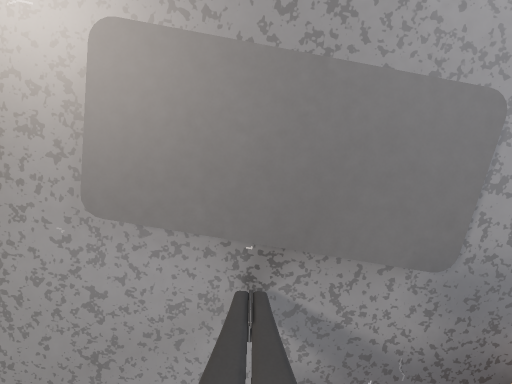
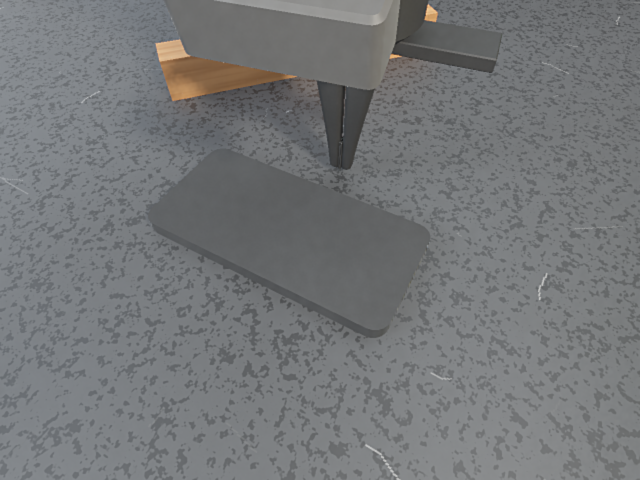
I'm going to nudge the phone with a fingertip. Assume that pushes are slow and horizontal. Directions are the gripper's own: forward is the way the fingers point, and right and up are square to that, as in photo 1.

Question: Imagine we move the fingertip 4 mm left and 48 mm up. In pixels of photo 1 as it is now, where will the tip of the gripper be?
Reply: (242, 178)

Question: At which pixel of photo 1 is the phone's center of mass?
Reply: (286, 155)

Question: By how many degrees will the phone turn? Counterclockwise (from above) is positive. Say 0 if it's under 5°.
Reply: -14
